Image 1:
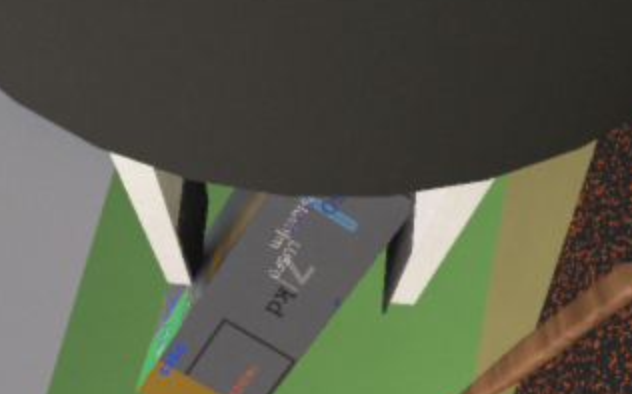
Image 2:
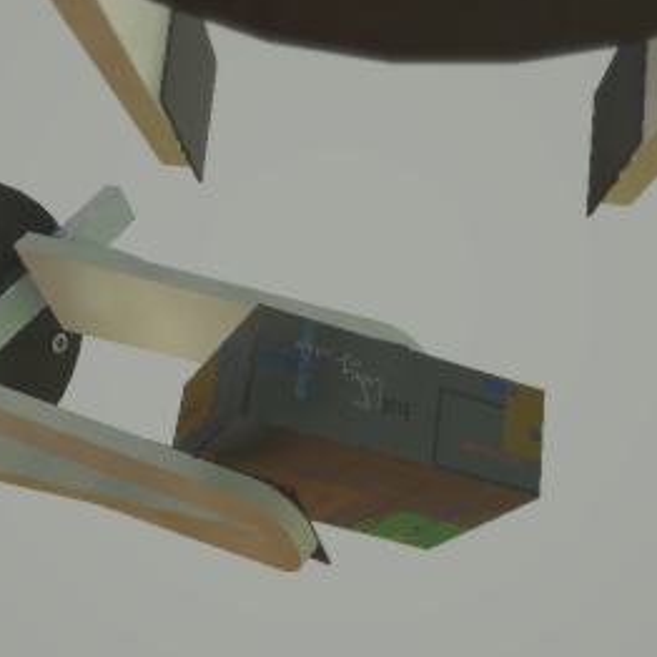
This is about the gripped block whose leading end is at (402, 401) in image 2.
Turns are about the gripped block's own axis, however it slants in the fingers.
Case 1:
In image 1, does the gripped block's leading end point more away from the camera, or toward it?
away
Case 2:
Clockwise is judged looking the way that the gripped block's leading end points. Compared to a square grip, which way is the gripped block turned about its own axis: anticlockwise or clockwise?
clockwise
